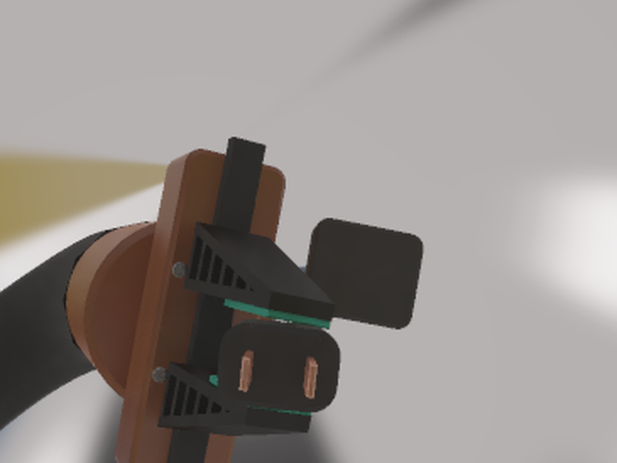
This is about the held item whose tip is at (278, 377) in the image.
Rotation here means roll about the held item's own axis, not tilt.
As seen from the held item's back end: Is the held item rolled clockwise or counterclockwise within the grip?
clockwise

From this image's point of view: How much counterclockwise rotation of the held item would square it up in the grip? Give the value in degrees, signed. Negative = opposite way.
-6
